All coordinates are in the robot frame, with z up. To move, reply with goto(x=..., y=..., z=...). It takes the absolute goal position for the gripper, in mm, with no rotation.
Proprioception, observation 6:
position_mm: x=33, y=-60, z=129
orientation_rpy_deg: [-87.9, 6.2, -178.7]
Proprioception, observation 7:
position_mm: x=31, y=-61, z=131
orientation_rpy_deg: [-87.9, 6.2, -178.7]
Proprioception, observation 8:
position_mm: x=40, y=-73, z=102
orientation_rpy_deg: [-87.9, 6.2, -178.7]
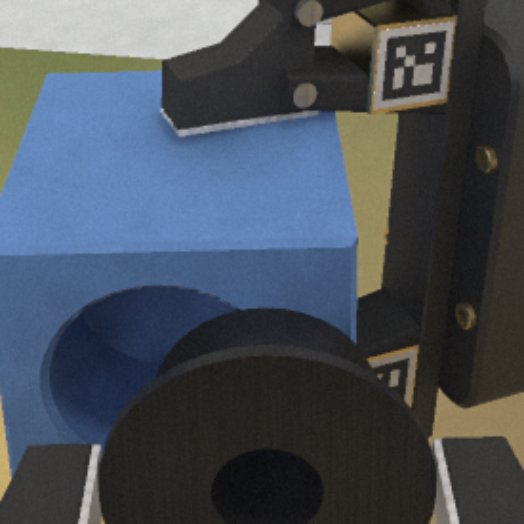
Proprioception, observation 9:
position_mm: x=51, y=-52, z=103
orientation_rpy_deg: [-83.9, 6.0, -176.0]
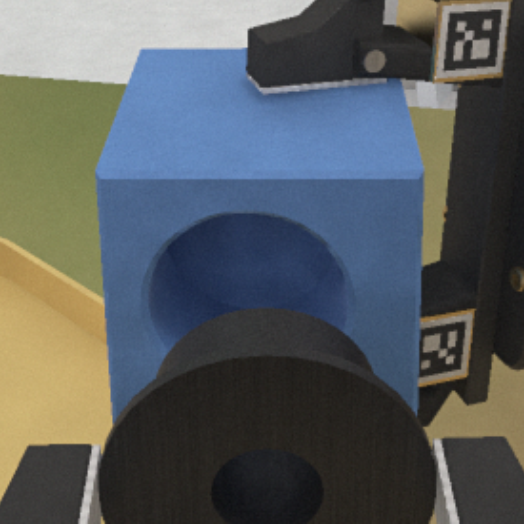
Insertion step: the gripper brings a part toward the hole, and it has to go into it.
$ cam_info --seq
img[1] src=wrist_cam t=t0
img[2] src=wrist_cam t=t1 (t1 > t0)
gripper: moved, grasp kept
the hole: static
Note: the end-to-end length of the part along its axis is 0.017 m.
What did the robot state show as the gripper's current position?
x=51, y=-52, z=103

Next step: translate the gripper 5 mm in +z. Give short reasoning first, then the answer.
Now at x=51, y=-52, z=103
Move by x=0, y=0, z=5
x: 51 + 0 = 51
y: -52 + 0 = -52
z: 103 + 5 = 108
So: goto(x=51, y=-52, z=108)
